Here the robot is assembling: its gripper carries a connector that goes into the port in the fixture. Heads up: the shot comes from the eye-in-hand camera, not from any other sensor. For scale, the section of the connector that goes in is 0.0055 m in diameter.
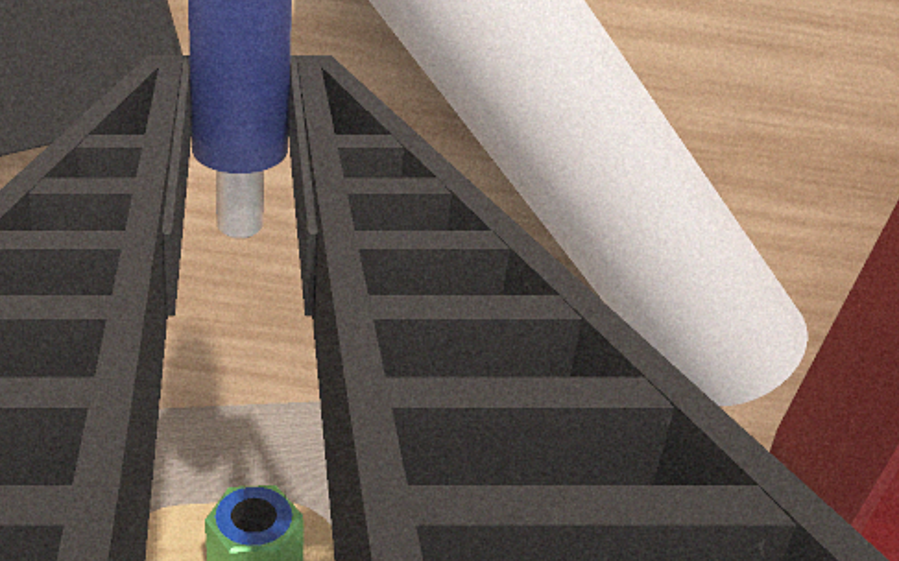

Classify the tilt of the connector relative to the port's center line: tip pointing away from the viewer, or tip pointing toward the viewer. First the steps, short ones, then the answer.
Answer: If it were straight, the connector would be seen about 61° from end-on
It's seen about 55° from end-on
Its back end leans 61 - 55 = 6° toward the viewer, so its tip points away from the viewer
Answer: away

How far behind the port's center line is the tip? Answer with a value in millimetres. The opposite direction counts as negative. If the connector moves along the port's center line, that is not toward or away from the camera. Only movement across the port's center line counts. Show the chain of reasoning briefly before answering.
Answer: Tip at (239, 229), port at (253, 515)
Gap along the axis ≈ 43.7 mm
Pushed straight in, it lands at (251, 516)
Its miss has a component of 1.1 px toward the viewer
Scale that way ≈ 5.64 px/mm
Offset = 1.1 / 5.64 = 0.2 mm
Answer: -0.2

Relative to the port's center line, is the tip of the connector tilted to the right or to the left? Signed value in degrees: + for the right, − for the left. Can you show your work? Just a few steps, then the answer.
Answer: Tip at (239, 229)
20 mm back along its center line: (239, 76)
If it were straight, that would be at (233, 69)
The difference has a component of 6.2 px to the right
At about 9.15 px/mm, that's 6.2 / 9.15 = 0.7 mm
Its back end leans asin(0.7 / 20) = 2° that way, so its tip points to the left
Answer: -2

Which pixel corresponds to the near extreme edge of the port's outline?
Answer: (254, 533)

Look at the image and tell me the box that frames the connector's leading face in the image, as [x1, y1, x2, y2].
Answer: [223, 220, 256, 238]
